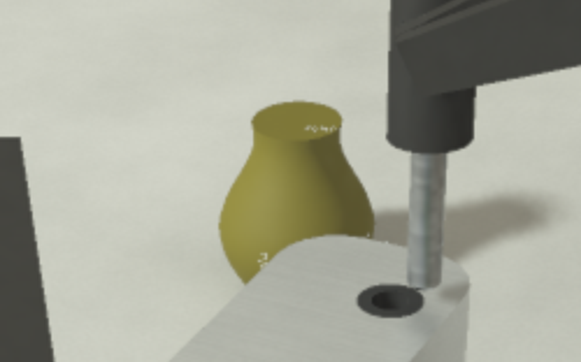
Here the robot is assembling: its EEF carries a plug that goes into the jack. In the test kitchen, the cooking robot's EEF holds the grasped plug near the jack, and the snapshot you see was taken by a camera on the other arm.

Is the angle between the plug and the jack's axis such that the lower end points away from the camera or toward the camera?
Toward
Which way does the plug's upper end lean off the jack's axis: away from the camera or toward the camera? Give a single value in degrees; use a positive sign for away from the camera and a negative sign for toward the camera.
4
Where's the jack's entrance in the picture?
(390, 300)
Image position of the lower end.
(423, 285)
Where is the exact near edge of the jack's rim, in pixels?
(389, 310)
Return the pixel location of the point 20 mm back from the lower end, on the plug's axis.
(430, 120)
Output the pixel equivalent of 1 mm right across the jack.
8.7
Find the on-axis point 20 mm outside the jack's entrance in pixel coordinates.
(395, 143)
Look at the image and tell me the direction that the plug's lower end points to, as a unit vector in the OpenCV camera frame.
[0.06, 0.84, 0.54]
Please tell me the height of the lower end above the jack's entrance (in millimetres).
2.2
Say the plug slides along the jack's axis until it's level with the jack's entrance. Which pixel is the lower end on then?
(423, 302)
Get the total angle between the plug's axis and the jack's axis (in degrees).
4
